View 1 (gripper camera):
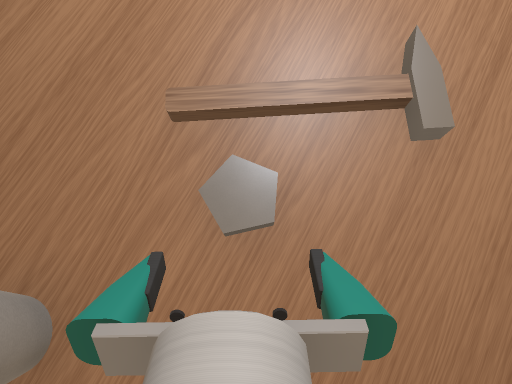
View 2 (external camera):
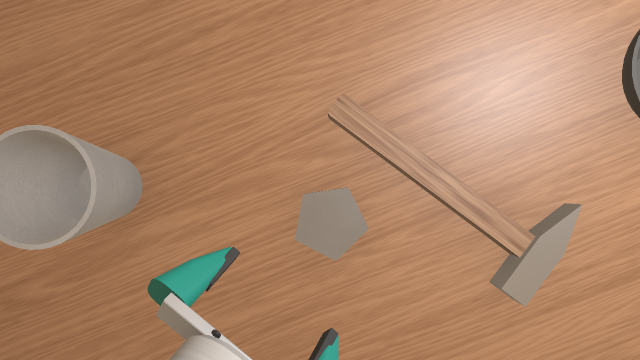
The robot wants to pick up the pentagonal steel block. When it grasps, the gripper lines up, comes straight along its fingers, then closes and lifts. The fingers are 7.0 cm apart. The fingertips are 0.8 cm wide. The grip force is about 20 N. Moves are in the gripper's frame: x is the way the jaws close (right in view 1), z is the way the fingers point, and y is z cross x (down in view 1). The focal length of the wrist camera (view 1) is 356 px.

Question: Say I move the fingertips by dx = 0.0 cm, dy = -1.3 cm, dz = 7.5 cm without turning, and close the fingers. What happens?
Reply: The fingers miss it, and close on air.

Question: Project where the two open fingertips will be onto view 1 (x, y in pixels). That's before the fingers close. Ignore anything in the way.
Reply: (186, 168) and (294, 166)
